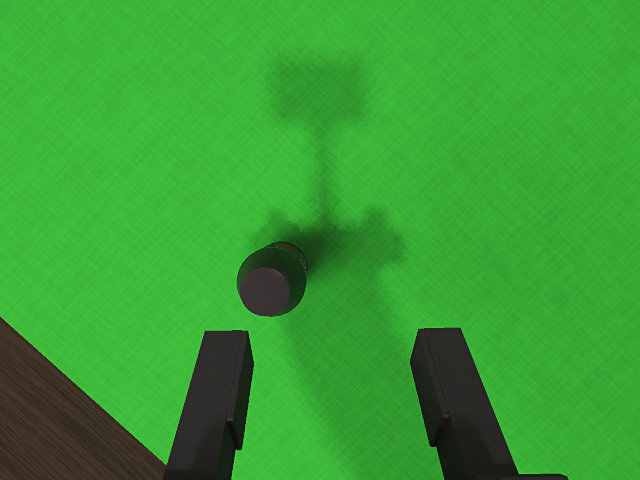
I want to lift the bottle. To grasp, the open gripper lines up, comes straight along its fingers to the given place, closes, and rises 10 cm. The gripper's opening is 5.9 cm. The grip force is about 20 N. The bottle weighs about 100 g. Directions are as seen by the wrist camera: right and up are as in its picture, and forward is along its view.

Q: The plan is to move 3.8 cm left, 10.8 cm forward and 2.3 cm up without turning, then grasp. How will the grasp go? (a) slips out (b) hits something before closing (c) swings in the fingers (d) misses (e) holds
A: e

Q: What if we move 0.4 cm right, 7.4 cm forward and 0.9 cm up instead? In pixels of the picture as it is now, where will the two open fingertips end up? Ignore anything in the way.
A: [282, 293] and [386, 292]

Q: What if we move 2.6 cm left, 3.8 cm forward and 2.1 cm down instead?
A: [211, 368] and [337, 367]

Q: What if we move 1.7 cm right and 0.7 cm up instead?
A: [297, 328] and [458, 326]

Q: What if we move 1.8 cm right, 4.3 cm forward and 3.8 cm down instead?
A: [305, 400] and [427, 398]
